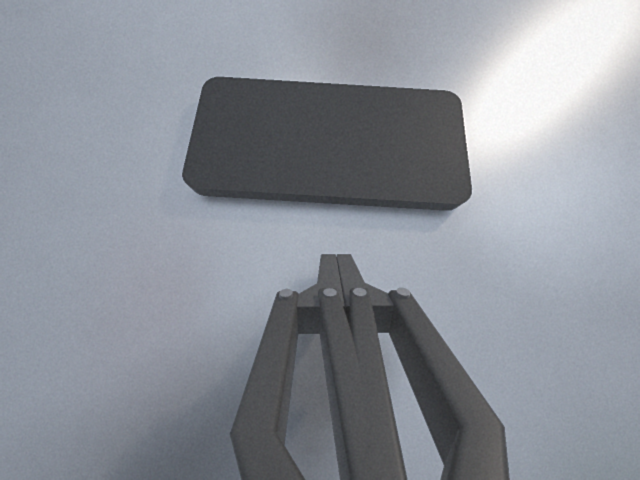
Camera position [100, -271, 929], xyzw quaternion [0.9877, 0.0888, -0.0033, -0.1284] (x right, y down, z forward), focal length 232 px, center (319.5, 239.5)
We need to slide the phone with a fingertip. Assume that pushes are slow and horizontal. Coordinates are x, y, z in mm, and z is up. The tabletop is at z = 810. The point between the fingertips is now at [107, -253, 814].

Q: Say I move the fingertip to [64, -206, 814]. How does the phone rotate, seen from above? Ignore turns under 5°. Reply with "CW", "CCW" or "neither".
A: CW

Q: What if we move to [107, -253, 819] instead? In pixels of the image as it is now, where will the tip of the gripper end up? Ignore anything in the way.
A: [336, 263]
